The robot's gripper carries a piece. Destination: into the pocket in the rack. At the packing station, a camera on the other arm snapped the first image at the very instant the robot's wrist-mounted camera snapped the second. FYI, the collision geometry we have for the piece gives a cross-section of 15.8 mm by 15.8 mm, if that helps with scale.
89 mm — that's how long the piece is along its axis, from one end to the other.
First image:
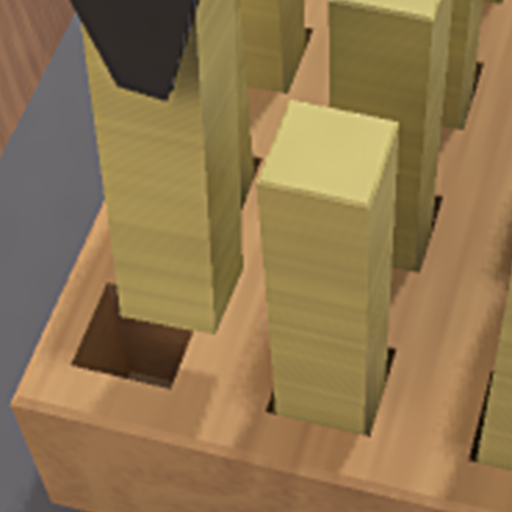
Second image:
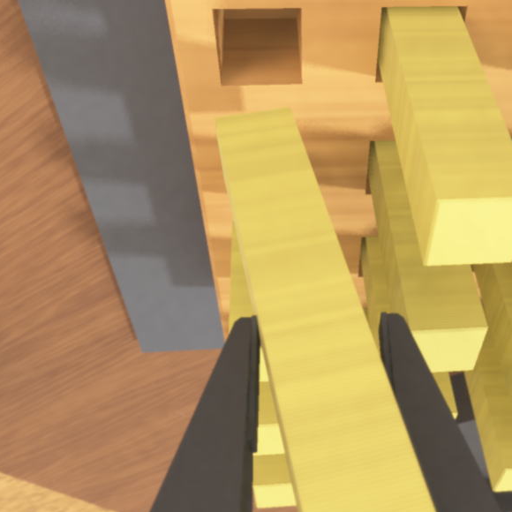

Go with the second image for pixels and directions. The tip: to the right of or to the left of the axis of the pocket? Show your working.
Tip at (255, 141), pocket at (259, 48)
Gap along the axis ≈ 18.4 mm
Pushed straight in, it lands at (255, 91)
Its miss has a component of 4.3 px to the left
Scale that way ≈ 4.44 px/mm
Offset = 4.3 / 4.44 = 1.0 mm
=> Left

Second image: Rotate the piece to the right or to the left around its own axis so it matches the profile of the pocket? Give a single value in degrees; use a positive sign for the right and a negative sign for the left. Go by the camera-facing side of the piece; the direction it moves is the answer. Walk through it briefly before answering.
Across its tip, its midline runs from (221, 147) to (289, 136)
Matched to the pocket, that would run from (220, 146) to (289, 137)
So it's rolled about 1° to the left
=> 1

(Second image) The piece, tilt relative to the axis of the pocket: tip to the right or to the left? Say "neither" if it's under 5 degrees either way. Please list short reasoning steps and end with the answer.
Tip at (255, 141)
50 mm back along its center line: (307, 324)
If it were straight, that would be at (255, 333)
The difference has a component of 51.6 px to the right
At about 6.05 px/mm, that's 51.6 / 6.05 = 8.5 mm
Its back end leans asin(8.5 / 50) = 10° that way, so its tip points to the left
=> Left

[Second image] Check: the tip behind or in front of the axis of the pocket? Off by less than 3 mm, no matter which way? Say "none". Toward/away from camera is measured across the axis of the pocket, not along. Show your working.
The second image: tip at (255, 141), pocket at (259, 48)
The first image: tip at (183, 294), pocket at (138, 334)
Let g be the gap along the axis, d the offset away from the second image's camera, and s the offset to the right in the second image
s ≈ -1.0 mm
In the second image it looks 19.0 mm out along the axis: 0.51 g + 0.86 d + 0.01 s = 19.0
In the first image it looks 4.8 mm out along the axis: 0.57 g - 0.46 d + 0.68 s = 4.8
Solving: g = 18.6 mm, d = 11.1 mm
=> Behind

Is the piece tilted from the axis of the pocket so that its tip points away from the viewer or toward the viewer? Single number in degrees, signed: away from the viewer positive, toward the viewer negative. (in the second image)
1

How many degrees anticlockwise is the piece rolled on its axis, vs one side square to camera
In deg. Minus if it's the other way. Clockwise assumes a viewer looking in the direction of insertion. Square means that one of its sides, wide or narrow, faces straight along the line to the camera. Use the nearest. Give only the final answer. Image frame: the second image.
-8
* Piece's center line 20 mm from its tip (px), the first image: (175, 199)
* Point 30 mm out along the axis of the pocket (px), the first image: (112, 227)
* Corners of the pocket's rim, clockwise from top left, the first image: (107, 282), (204, 304), (170, 389), (70, 365)
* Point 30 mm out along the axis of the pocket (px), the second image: (260, 133)
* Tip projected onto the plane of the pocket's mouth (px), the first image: (194, 355)
